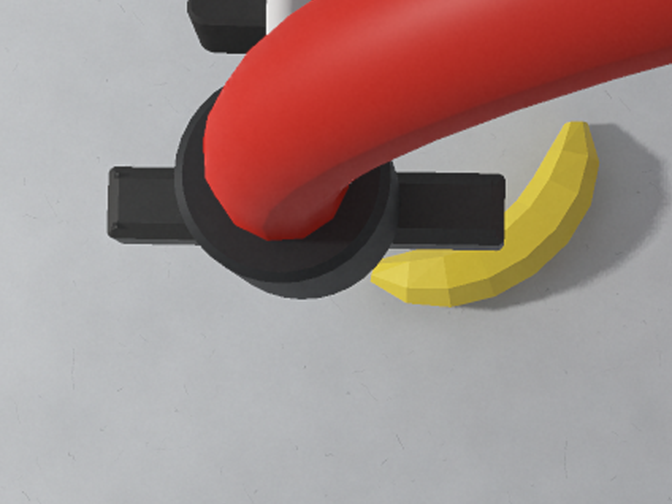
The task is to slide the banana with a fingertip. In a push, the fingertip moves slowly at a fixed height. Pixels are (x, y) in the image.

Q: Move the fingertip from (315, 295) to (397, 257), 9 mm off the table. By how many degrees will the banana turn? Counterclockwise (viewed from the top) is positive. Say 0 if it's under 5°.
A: 0
